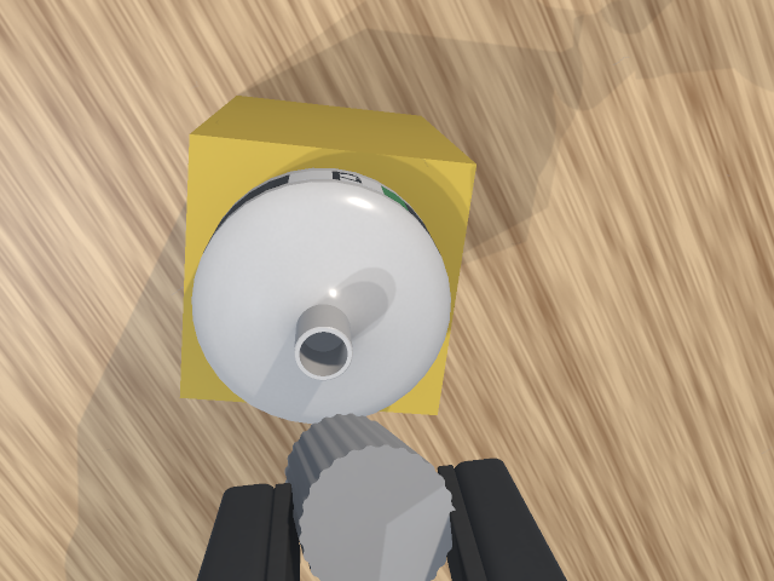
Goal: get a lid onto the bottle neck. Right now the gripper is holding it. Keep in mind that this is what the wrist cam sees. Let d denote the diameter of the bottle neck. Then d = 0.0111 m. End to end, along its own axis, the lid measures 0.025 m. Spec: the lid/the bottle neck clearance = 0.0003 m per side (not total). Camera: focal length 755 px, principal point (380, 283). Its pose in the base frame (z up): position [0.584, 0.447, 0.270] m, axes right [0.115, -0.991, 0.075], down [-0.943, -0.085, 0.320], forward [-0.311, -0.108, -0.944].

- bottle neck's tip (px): (323, 354)
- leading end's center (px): (345, 474)
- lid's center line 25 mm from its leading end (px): (378, 524)
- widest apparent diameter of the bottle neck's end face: 59 px
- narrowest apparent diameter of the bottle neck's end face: 54 px
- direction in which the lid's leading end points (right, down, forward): [-0.18, 0.04, 0.98]
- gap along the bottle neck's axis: 40.8 mm
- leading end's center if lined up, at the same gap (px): (324, 476)
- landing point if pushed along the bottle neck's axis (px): (338, 352)
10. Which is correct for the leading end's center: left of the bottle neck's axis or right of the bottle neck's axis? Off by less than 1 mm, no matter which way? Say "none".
right
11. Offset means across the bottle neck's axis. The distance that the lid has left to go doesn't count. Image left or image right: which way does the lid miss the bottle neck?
Image right
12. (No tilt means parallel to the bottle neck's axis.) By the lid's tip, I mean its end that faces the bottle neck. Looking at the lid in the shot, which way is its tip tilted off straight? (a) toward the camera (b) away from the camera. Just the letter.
b
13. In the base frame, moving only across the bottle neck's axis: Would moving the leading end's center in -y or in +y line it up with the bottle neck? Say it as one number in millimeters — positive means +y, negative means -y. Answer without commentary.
2.8
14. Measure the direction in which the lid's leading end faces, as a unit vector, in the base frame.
[-0.36, 0.07, -0.93]
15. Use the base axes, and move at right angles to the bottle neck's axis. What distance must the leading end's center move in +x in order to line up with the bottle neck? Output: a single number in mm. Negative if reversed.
-0.6
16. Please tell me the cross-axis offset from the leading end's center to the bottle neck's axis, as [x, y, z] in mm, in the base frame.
[-0.6, 2.8, 0.0]
